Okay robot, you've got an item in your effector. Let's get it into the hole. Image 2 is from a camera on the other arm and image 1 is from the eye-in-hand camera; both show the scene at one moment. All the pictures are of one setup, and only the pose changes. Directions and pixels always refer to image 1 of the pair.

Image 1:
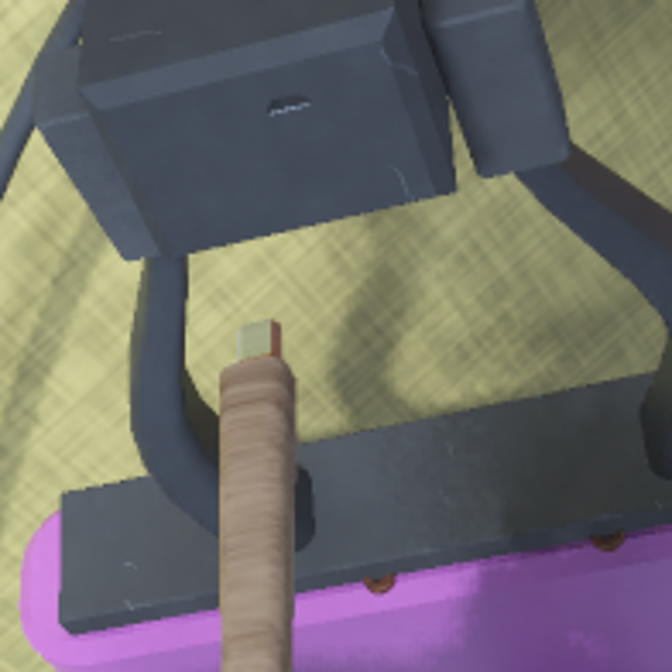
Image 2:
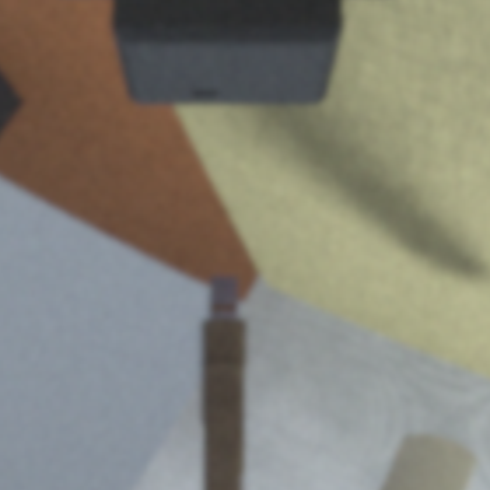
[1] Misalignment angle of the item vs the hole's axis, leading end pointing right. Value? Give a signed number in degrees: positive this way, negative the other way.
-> 0.0
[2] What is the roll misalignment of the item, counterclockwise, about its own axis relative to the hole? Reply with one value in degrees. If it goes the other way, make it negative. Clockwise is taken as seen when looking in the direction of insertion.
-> 1.4
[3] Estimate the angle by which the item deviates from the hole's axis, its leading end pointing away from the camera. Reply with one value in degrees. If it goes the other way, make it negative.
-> 0.0
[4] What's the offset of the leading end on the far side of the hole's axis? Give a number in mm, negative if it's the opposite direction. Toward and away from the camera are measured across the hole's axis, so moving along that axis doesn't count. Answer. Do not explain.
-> 0.9
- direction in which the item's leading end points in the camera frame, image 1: [0.00, -0.73, 0.69]

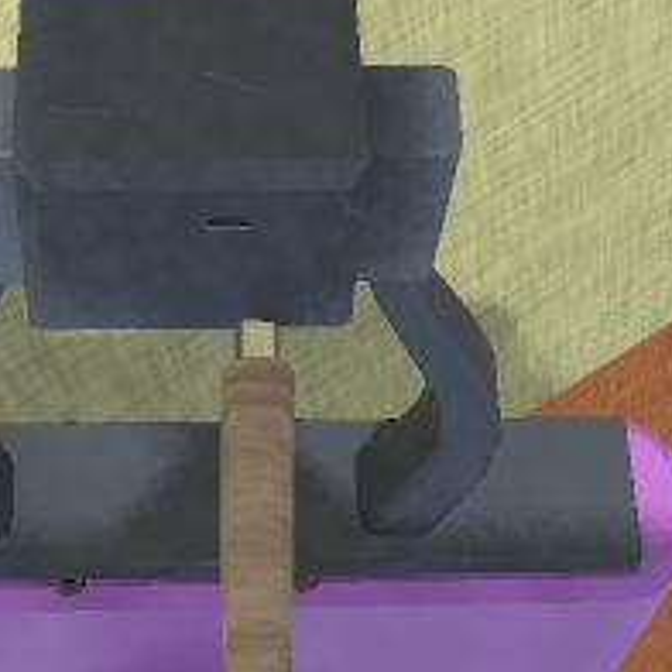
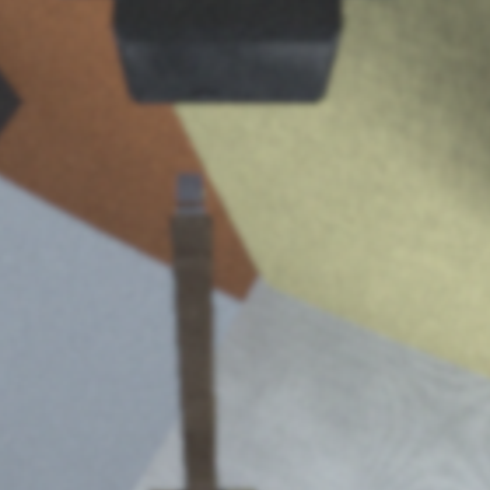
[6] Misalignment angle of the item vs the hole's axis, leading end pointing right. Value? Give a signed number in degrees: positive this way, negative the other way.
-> 2.0
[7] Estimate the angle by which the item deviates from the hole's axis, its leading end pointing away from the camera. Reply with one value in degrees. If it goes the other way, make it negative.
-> 7.1
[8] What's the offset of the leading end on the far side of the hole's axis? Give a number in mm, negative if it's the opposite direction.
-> -1.3
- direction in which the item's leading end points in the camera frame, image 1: [0.00, -0.73, 0.69]

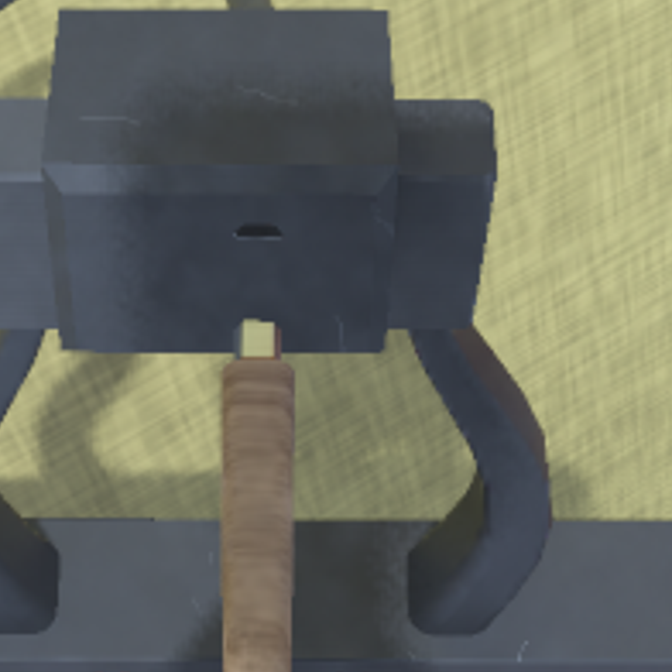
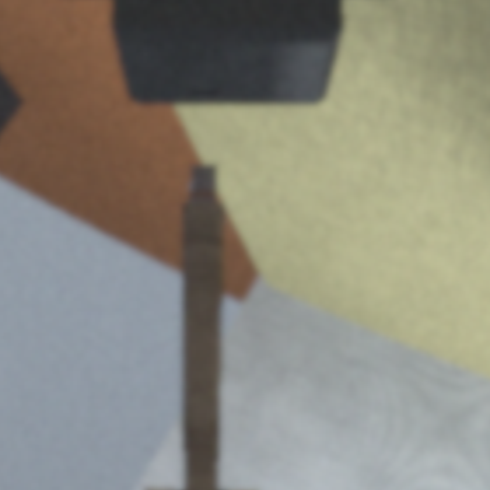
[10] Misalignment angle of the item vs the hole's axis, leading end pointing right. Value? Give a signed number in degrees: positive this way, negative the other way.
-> 0.0
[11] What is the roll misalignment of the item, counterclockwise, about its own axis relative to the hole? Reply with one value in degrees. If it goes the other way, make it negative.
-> 0.0
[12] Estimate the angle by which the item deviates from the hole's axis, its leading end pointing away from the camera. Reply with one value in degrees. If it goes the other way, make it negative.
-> 0.0
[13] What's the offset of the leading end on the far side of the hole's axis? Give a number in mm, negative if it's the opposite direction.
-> 0.0
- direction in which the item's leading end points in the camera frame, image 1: [0.00, -0.73, 0.69]

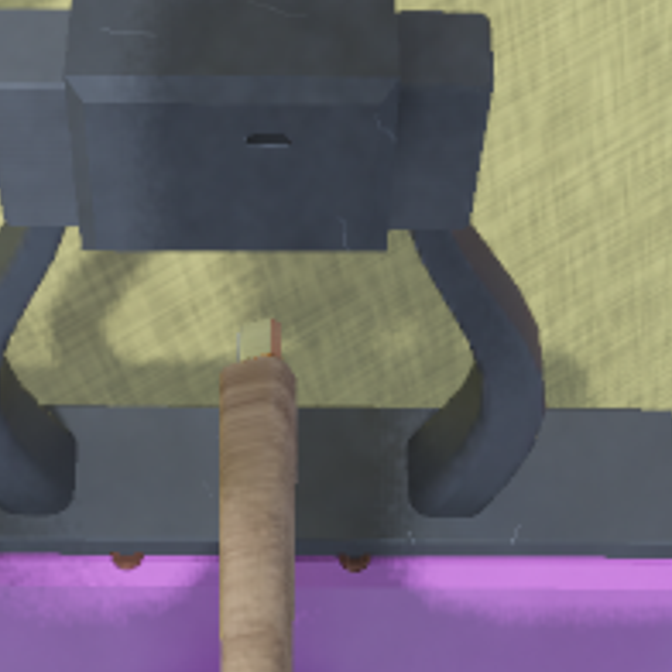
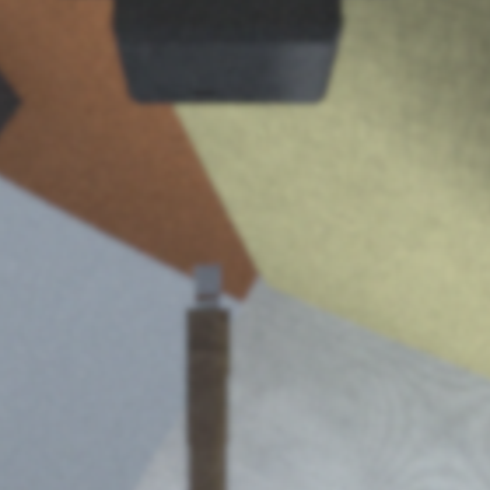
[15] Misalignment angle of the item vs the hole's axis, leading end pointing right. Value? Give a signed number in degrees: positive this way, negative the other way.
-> -0.2
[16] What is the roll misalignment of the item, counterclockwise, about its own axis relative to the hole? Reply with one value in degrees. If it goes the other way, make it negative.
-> 21.6
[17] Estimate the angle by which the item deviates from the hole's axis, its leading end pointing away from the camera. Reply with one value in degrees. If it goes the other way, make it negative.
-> 3.4
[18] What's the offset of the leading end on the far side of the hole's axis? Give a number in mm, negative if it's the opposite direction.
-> -3.3
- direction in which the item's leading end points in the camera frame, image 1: [0.00, -0.73, 0.69]
